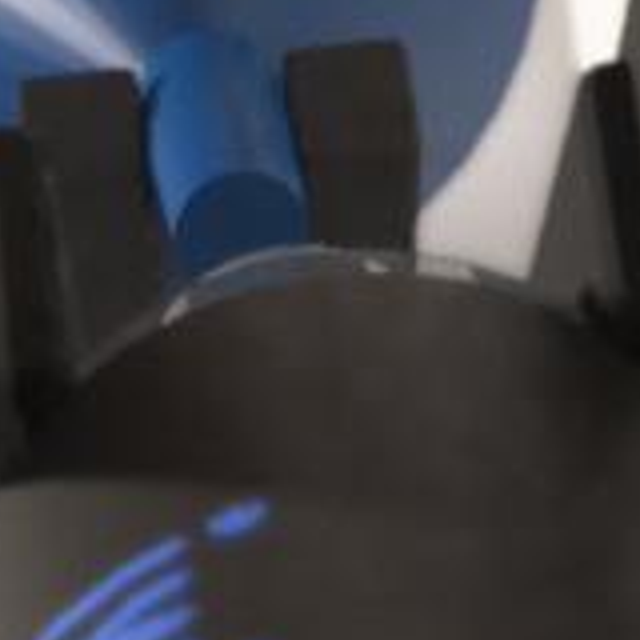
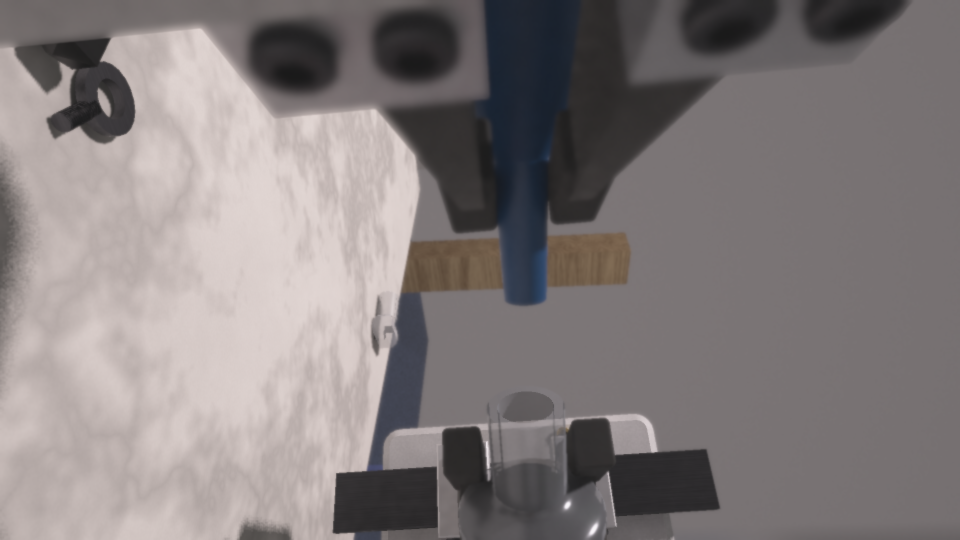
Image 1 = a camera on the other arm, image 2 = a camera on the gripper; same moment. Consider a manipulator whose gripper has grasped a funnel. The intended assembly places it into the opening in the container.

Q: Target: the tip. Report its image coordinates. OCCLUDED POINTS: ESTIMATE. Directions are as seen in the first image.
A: (241, 236)
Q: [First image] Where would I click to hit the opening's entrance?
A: (295, 394)
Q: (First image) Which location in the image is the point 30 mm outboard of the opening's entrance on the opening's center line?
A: (256, 223)
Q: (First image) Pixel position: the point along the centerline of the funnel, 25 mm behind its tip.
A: (212, 112)
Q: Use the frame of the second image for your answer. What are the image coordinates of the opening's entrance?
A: (525, 406)
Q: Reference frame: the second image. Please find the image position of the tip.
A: (525, 298)
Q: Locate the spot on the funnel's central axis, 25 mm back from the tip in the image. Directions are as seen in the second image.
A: (520, 172)
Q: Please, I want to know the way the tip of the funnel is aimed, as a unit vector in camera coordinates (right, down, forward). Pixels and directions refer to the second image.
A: [0.06, 0.96, 0.29]
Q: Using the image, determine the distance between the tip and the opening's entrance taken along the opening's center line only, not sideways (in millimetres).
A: 24
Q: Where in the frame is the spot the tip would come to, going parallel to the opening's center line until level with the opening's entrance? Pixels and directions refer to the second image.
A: (530, 403)
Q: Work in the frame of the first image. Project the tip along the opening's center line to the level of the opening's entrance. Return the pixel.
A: (270, 377)
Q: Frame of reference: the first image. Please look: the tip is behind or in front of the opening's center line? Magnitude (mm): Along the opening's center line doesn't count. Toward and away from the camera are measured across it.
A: 1 mm in front
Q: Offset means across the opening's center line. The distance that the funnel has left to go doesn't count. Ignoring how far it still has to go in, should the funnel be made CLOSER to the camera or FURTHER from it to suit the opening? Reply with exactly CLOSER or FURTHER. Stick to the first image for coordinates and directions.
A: FURTHER
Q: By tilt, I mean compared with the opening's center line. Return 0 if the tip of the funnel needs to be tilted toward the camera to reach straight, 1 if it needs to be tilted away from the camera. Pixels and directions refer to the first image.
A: 0
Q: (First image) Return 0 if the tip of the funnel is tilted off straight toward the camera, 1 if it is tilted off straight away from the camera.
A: 1
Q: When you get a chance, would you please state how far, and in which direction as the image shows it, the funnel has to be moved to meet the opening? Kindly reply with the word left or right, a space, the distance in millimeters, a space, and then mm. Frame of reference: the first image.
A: right 1 mm
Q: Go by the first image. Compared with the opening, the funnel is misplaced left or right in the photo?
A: Left
